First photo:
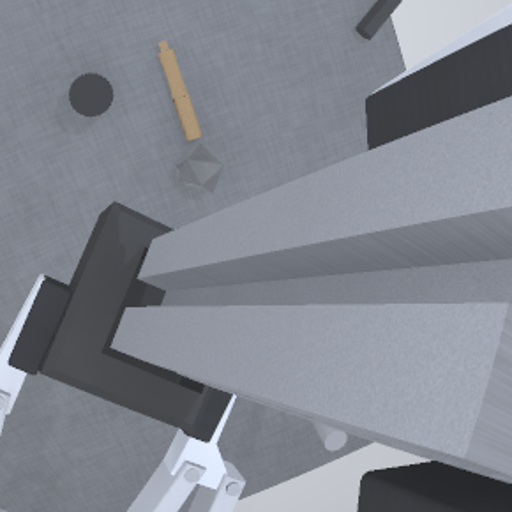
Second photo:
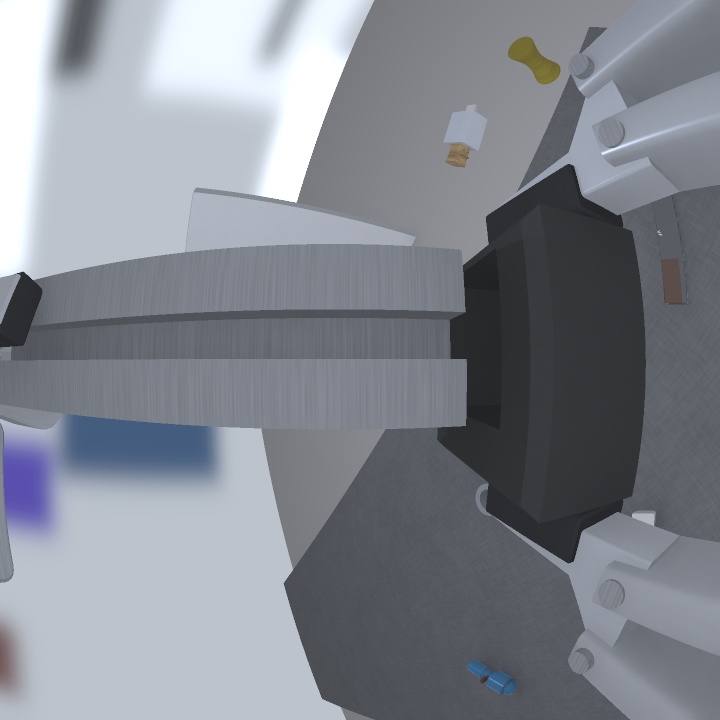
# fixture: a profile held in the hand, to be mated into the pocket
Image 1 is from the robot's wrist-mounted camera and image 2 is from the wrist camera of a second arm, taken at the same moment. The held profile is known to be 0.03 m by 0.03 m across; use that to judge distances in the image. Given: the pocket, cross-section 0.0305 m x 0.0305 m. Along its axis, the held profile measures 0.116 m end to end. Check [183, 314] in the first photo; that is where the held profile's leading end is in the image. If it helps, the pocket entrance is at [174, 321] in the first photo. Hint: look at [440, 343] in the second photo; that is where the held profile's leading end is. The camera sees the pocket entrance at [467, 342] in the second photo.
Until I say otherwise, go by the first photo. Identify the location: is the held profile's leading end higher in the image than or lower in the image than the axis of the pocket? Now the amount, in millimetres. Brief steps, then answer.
Leading end at [183, 314], pocket at [174, 321]
Gap along the axis ≈ 5.4 mm
Pushed straight in, it lands at [176, 314]
Its miss has a component of 7.6 px toward the top of the picture
Scale that way ≈ 3.7 px/mm
Offset = 7.6 / 3.7 = 2.1 mm
Answer: higher, 2.1 mm
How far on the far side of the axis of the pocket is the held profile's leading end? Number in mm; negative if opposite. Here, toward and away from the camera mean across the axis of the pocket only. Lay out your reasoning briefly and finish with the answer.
The first photo: leading end at [183, 314], pocket at [174, 321]
The second photo: leading end at [440, 343], pocket at [467, 342]
Let g be the gap along the axis, d the offset away from the first photo's camera, and s the offset downward in the first photo
s ≈ -2.1 mm
In the first photo it looks 2.3 mm out along the axis: 0.31 g + 0.95 d + 0.02 s = 2.3
In the second photo it looks 5.8 mm out along the axis: 0.93 g + 0.15 d - 0.34 s = 5.8
Solving: g = 5.4 mm, d = 0.7 mm
Answer: +0.7
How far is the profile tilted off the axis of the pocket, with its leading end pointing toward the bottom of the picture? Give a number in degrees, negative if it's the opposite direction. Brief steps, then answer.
Leading end at [183, 314]
50 mm back along its center line: [271, 317]
If it were straight, that would be at [271, 317]
The difference has a component of 0.0 px toward the bottom of the picture
At about 5.54 px/mm, that's 0.0 / 5.54 = 0.0 mm
Its tail end leans asin(0.0 / 50) = 0° that way
Answer: 0
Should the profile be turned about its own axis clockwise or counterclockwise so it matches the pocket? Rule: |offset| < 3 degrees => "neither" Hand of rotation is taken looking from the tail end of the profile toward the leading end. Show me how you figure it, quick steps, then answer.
Across its leading end, its midline runs from [162, 368] to [203, 262]
Matched to the pocket, that would run from [161, 367] to [204, 262]
So it's rolled about 1° counterclockwise
Answer: neither
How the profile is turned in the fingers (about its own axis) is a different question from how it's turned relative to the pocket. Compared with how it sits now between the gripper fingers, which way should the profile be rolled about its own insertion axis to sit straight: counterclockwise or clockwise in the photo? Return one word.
counterclockwise
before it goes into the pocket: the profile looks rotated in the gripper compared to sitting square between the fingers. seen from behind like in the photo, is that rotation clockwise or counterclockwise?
clockwise
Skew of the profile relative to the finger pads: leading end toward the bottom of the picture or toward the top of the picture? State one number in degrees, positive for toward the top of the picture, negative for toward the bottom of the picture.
0
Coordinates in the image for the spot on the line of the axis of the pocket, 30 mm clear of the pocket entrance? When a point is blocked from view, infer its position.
[215, 324]
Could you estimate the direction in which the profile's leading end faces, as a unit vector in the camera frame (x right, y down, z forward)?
[-0.26, 0.00, 0.97]
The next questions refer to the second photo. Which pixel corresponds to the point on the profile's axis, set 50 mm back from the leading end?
[204, 343]
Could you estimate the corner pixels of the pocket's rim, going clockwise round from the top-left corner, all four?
[443, 287], [496, 247], [499, 429], [444, 406]
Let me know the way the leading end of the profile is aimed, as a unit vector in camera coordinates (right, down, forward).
[1.00, 0.00, 0.06]
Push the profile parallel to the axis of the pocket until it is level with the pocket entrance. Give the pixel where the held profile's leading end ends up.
[463, 343]
